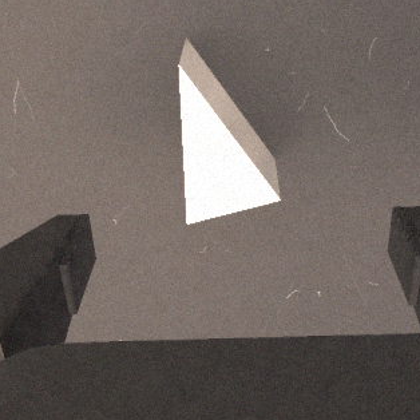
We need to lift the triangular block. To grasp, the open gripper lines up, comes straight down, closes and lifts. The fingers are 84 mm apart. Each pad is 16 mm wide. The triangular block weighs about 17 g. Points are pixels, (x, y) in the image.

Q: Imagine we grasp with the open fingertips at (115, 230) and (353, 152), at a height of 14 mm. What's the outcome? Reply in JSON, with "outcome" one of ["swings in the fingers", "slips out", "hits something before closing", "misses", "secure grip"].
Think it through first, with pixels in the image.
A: Way in: clear.
The fingers overlap it by 11 mm from their tips.
Width at the pads: 30 mm
Once gripped, the pads press on it head-on.
Weight: about 17 g
Center of mass: (217, 147), 15 mm horizontally from the middle of where it's gripped
The pads can hold that.
Answer: {"outcome": "secure grip"}
